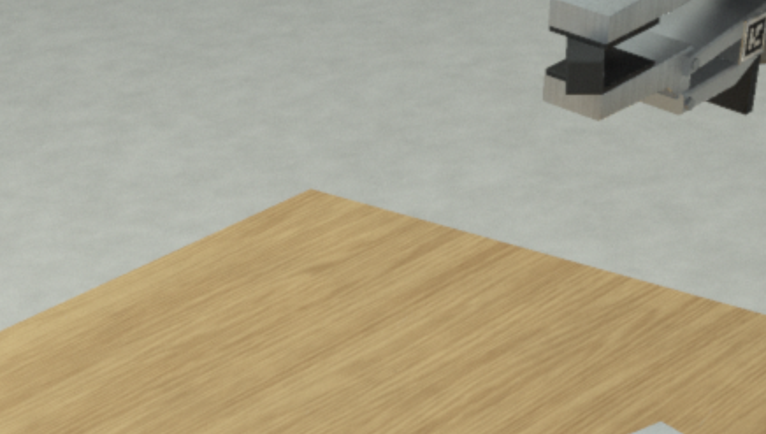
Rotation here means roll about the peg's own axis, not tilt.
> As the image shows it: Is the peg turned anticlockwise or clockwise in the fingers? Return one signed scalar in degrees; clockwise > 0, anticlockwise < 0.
-4
